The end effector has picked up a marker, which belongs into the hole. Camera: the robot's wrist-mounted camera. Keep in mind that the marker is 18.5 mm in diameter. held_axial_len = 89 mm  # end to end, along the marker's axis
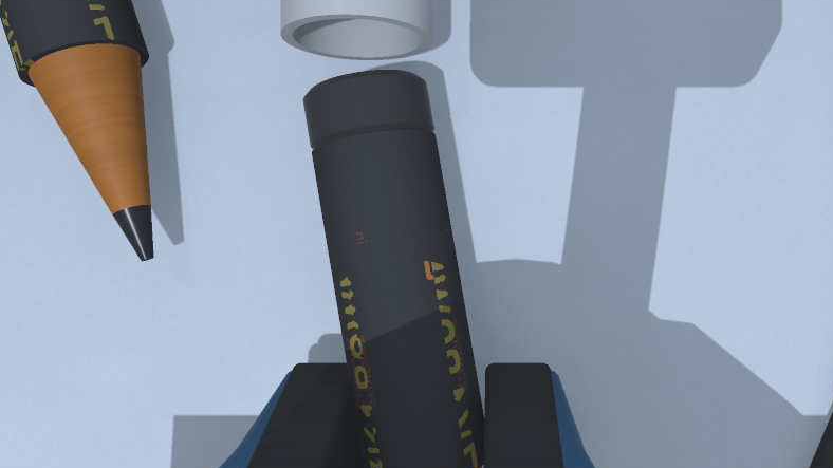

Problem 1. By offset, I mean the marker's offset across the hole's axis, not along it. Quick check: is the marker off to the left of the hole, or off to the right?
It's off to the right.
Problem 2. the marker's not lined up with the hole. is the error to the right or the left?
to the right
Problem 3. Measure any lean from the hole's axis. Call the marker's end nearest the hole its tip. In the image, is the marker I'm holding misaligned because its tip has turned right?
No
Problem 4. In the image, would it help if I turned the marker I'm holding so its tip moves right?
Yes
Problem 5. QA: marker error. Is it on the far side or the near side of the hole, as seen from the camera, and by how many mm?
Far side, 0.9 mm
